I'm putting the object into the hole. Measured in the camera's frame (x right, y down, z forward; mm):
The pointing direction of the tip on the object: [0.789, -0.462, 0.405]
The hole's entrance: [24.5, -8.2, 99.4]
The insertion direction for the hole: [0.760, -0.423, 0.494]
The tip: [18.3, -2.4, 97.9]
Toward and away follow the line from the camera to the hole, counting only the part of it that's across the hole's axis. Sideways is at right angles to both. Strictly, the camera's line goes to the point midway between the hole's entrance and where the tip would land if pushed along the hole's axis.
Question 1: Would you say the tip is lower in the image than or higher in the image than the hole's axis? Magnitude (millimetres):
lower, 1.9 mm
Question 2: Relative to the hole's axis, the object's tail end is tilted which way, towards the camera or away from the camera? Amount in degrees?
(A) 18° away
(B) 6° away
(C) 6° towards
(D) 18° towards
B
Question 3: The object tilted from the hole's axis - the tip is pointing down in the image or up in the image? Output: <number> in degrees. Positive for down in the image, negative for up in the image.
-1
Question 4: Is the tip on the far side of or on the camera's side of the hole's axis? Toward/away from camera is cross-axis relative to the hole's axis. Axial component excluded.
far side
